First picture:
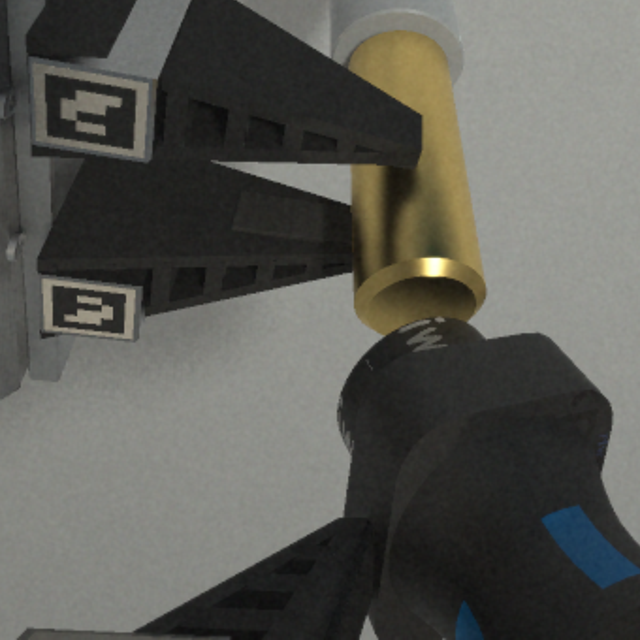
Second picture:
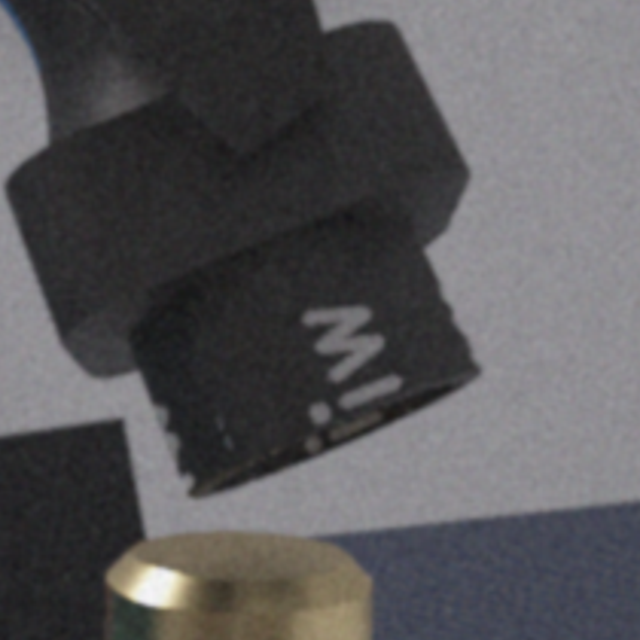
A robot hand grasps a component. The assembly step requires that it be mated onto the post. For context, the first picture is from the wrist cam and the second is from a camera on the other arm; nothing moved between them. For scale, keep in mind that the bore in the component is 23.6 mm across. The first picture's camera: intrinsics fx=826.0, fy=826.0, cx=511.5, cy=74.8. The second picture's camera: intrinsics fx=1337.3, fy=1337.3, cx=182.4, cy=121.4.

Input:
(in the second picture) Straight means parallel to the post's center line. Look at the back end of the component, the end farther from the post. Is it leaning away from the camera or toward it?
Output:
Away

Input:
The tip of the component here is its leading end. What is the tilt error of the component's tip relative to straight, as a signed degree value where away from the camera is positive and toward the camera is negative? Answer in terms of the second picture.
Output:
-13°

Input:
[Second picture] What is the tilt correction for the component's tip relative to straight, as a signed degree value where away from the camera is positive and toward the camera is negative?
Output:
+13°

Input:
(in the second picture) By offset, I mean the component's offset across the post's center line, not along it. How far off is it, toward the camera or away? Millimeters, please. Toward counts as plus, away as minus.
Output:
-1 mm

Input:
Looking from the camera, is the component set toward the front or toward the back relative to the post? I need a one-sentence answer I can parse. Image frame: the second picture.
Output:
It is set toward the back.

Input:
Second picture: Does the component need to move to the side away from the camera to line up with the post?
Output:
No

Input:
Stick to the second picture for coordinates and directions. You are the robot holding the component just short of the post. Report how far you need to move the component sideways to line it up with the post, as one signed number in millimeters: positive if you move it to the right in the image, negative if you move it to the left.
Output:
-8 mm

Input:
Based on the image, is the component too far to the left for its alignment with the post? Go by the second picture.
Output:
No

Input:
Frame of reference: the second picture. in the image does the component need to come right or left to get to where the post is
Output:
left

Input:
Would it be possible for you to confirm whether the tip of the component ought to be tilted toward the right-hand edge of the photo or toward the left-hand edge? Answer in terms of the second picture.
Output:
It ought to be tilted toward the left-hand edge.

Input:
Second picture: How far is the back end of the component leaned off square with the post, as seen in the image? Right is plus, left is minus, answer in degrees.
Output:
-24°

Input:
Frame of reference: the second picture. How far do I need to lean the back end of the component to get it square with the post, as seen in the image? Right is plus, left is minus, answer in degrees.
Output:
24°
